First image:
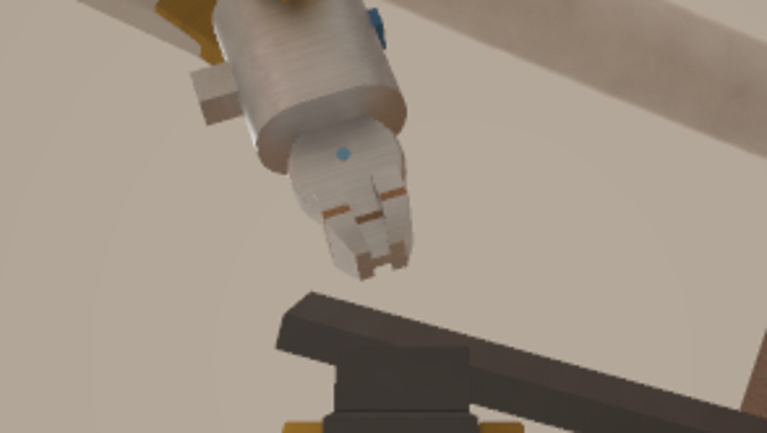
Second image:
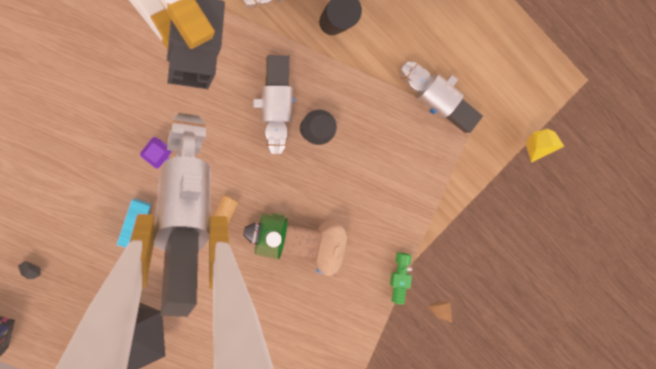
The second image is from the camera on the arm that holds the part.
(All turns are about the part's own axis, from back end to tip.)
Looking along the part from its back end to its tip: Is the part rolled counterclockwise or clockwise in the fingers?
clockwise

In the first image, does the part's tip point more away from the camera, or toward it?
toward
